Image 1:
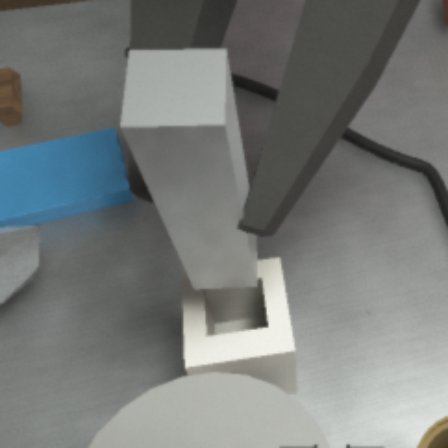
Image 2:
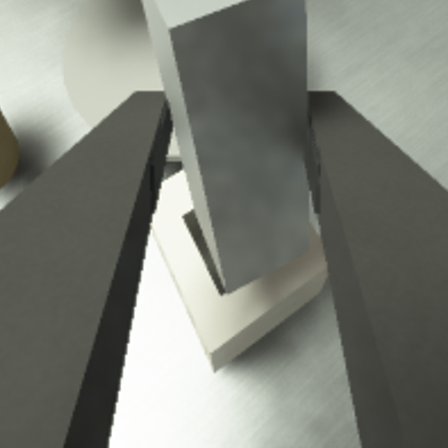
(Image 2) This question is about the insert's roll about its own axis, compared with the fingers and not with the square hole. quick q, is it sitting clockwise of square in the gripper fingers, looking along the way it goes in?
no
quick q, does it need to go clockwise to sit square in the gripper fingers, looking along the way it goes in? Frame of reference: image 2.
yes
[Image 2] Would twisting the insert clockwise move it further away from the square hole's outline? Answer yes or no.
Yes
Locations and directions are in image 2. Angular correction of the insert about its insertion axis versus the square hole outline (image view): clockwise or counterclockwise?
counterclockwise
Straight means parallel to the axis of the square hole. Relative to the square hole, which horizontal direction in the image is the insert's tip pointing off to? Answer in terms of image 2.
Right
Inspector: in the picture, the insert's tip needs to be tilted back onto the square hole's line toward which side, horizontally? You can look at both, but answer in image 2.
Left
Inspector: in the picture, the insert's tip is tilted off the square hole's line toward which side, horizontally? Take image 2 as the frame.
Right
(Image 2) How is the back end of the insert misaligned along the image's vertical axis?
Tilted up
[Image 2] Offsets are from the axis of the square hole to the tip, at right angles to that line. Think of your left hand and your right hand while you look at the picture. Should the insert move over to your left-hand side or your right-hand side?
It should move over to the left-hand side.
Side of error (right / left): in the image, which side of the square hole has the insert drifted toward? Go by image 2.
Right
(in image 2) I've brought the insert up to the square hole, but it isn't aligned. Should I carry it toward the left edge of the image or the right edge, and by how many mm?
The left edge, 3 mm
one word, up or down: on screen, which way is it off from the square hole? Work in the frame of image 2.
down
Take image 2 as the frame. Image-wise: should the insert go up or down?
Up
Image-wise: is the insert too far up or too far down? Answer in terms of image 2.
Too far down
